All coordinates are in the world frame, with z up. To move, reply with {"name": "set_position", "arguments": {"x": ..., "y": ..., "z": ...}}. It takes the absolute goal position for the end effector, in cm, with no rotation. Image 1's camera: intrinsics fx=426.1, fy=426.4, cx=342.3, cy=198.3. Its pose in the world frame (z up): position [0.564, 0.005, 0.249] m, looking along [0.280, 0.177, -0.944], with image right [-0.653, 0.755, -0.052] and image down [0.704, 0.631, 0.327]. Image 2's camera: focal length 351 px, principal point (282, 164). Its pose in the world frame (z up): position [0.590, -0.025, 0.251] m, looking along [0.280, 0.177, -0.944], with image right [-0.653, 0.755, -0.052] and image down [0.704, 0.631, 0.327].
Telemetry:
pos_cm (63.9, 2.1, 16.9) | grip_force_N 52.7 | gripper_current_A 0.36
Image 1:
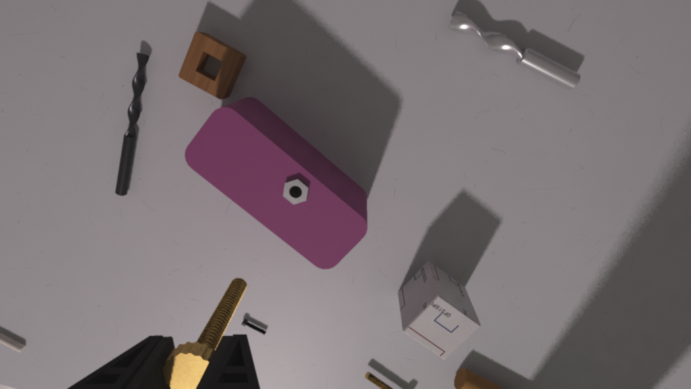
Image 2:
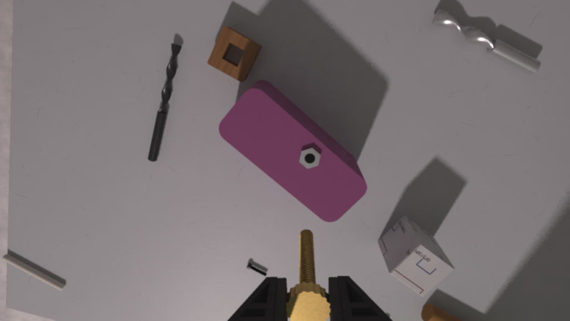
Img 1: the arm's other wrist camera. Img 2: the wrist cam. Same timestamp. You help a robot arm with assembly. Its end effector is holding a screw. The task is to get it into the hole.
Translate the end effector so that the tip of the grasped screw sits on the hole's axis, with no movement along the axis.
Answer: {"name": "set_position", "arguments": {"x": 63.7, "y": 2.3, "z": 16.9}}
